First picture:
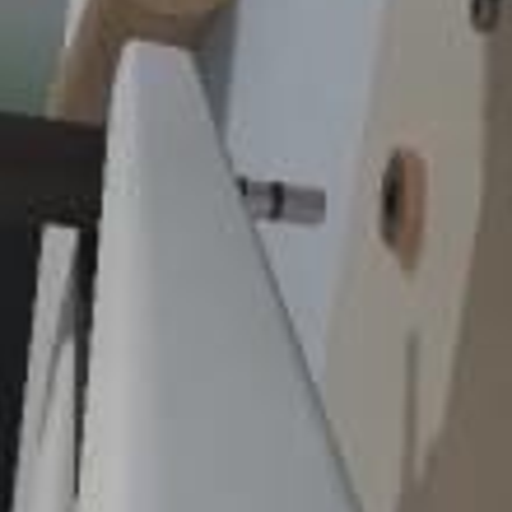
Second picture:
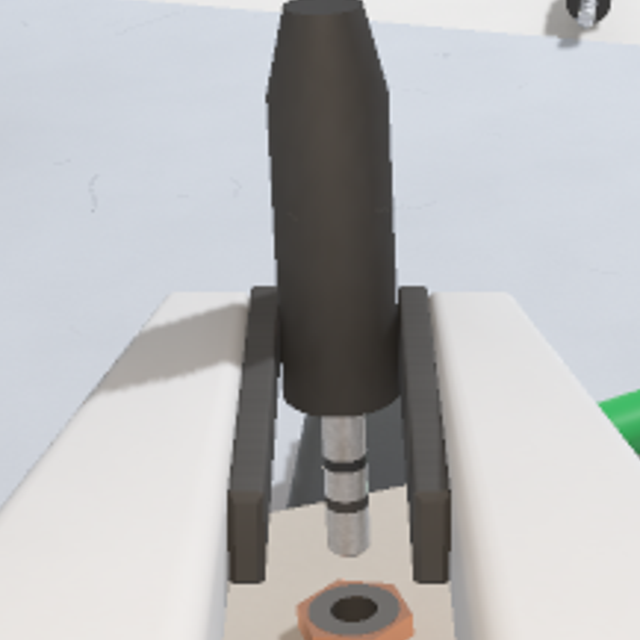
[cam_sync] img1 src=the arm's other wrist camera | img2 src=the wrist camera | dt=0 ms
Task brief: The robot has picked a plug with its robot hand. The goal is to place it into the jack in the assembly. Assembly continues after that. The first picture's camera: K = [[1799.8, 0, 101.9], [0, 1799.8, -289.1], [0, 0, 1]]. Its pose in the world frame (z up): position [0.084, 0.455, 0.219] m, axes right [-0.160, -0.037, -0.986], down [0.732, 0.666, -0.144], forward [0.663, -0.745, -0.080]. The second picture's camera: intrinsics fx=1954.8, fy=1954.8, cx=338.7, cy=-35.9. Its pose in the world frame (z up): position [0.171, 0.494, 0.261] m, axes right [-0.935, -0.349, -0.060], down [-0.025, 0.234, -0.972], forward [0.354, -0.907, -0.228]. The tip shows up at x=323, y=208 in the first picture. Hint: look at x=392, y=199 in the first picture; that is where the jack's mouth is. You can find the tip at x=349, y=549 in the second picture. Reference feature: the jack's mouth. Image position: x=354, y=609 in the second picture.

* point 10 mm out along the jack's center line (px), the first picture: x=288, y=186
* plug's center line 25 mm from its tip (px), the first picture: x=57, y=172
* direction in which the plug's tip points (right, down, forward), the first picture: [0.98, 0.16, 0.09]
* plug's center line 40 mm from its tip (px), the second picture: x=326, y=76
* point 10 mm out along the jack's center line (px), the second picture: x=347, y=500
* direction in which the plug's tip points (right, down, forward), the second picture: [0.05, 0.97, 0.23]
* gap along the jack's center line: 7.0 mm
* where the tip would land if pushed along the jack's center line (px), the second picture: x=354, y=627
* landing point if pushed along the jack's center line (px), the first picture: x=397, y=217
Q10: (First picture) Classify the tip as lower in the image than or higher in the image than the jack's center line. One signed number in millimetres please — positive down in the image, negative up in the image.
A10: 1.6
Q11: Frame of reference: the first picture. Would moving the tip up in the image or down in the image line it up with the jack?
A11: up
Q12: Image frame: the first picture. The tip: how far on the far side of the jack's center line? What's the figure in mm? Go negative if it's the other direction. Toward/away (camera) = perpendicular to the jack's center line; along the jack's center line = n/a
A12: -2.2
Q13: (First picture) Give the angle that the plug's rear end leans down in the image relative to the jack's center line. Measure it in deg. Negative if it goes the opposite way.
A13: 0
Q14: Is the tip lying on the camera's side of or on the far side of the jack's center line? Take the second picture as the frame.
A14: camera's side
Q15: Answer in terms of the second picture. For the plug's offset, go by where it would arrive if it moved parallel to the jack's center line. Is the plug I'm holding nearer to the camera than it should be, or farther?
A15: It's nearer than it should be.
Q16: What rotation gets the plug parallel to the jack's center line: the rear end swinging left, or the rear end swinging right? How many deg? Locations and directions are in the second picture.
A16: left, 1 deg
